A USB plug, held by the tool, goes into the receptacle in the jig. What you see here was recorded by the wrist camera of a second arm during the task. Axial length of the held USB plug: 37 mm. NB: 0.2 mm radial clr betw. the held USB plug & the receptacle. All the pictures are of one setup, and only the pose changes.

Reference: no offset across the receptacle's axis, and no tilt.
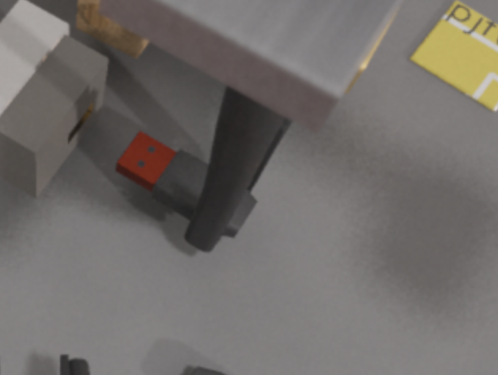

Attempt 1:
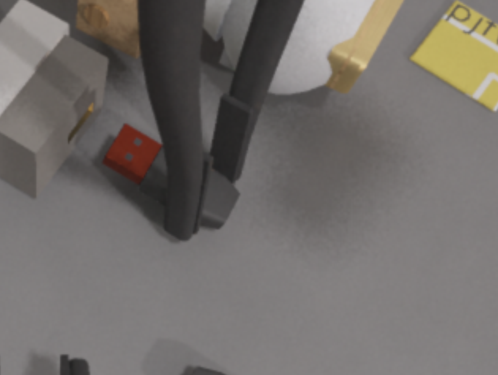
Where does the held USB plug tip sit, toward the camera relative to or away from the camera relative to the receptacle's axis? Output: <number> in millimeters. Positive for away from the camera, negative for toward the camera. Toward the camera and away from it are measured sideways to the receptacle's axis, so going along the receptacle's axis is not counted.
0

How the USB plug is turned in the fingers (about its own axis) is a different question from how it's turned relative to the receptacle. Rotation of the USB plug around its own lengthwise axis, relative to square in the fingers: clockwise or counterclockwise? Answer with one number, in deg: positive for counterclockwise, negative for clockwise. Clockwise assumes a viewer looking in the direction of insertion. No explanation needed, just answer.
-1

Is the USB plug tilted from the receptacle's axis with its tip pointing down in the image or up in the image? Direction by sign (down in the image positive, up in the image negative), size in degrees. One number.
0

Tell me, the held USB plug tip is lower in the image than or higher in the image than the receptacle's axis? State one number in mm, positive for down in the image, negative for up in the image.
0

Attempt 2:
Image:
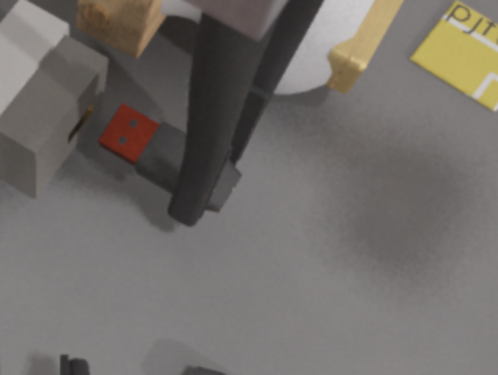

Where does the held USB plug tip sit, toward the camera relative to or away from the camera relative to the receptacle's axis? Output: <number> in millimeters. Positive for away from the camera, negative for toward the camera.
-3

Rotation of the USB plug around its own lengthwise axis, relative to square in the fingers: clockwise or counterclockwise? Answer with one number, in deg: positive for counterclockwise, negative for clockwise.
16

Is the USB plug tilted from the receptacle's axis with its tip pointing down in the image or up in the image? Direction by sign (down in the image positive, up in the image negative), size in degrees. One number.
0

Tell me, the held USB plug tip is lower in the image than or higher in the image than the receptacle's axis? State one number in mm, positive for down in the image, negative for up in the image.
-4

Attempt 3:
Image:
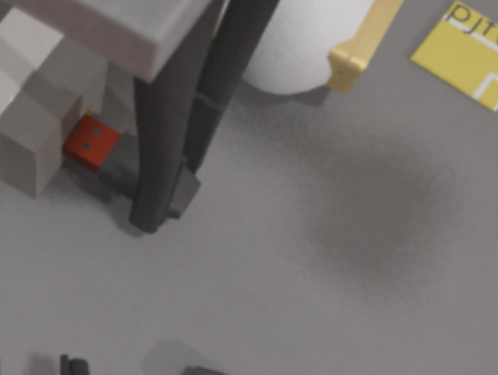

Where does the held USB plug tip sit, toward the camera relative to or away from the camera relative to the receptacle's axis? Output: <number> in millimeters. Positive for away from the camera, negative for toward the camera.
-2

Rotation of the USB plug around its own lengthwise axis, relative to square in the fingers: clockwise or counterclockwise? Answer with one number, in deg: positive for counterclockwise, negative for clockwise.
0

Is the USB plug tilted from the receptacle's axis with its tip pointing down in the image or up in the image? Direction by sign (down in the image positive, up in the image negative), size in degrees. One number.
0

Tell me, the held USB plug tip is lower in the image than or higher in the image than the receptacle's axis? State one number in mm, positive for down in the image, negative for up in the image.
3

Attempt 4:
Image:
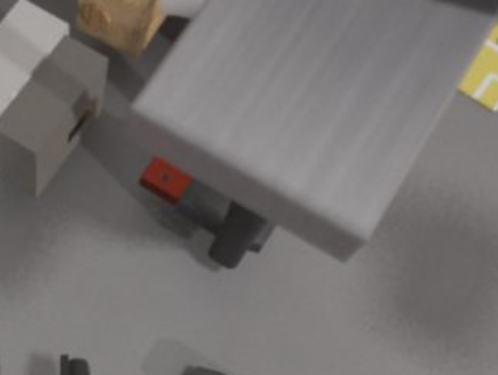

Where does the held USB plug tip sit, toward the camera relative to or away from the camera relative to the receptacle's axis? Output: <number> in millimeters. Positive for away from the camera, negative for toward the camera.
0

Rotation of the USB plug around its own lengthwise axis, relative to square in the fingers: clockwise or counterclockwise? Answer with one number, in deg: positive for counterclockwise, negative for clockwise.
-3

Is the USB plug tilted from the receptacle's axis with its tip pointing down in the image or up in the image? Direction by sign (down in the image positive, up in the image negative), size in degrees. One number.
0

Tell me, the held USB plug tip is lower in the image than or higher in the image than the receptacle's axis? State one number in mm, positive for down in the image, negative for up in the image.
0

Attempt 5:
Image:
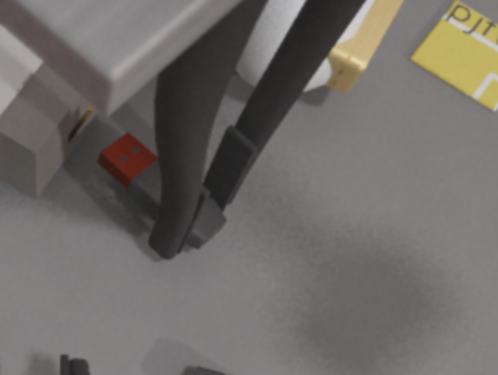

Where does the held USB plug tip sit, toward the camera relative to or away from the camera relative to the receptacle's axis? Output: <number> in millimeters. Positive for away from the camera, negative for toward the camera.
2

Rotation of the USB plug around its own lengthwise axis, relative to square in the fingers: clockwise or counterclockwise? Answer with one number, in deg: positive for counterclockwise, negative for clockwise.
-14

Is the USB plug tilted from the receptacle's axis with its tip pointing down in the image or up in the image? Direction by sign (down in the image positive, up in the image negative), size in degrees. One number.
-10

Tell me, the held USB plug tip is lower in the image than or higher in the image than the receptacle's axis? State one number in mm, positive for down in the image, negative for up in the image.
1

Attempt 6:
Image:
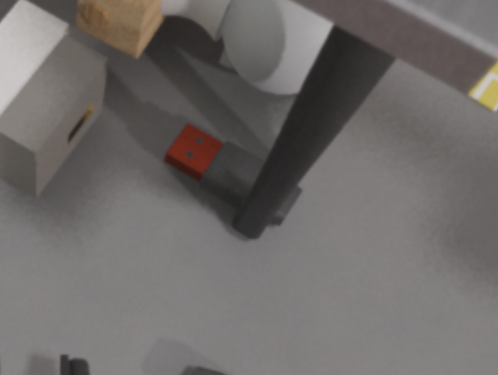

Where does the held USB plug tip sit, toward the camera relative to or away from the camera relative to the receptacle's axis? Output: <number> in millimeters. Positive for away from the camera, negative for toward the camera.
11

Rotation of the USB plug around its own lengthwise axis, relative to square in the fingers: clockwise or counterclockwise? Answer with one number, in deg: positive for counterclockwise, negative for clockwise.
0

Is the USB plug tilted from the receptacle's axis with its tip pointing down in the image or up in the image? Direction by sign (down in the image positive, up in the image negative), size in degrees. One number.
0

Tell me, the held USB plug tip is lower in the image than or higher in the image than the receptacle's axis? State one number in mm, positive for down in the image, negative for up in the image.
-8
